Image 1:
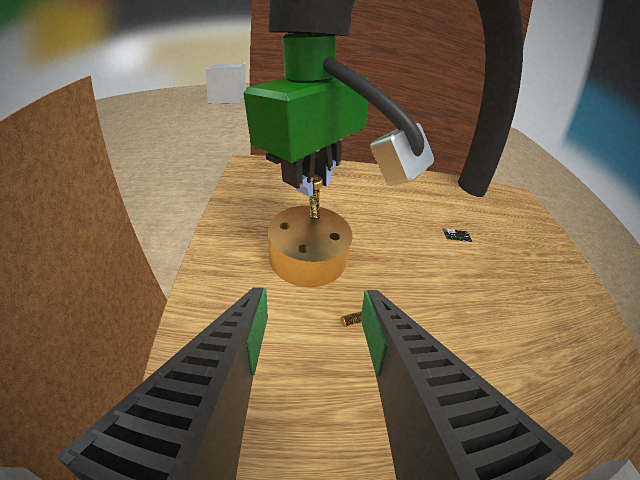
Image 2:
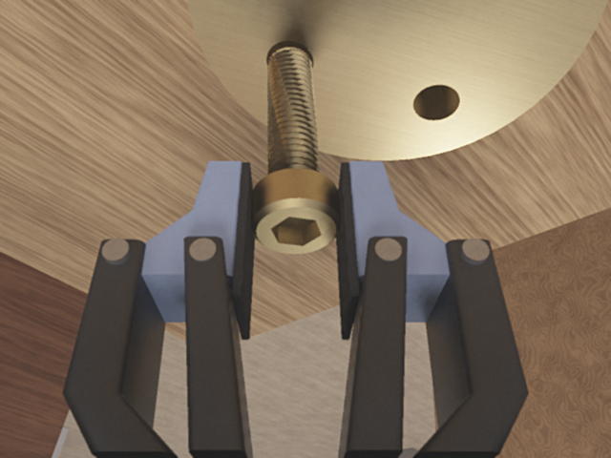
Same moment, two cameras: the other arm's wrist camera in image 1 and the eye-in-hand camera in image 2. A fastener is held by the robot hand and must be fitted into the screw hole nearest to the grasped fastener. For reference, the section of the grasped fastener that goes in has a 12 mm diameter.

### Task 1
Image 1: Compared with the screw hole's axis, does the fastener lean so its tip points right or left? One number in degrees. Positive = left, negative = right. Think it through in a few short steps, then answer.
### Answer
Tip at (314, 215)
50 mm back along its center line: (314, 182)
If it were straight, that would be at (318, 180)
The difference has a component of 4.3 px left
At about 0.89 px/mm, that's 4.3 / 0.89 = 4.8 mm
Its rear end leans asin(4.8 / 50) = 6° that way, so its tip points right
Final answer: -6

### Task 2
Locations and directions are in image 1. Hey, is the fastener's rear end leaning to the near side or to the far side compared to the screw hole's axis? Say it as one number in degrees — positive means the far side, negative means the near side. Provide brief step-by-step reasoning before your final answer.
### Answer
If it were straight, the fastener would be seen about 52° from end-on
It's seen about 47° from end-on
Its rear end leans 52 - 47 = 5° to the near side, so its tip points to the far side
Final answer: -5
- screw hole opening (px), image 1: (315, 216)
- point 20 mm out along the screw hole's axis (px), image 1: (316, 203)
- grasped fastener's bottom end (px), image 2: (289, 64)
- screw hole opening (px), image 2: (289, 61)
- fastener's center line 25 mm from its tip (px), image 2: (292, 129)
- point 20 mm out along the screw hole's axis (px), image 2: (281, 110)
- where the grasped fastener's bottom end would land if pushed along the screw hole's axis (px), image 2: (289, 62)
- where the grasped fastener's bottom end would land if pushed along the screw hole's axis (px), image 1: (314, 215)
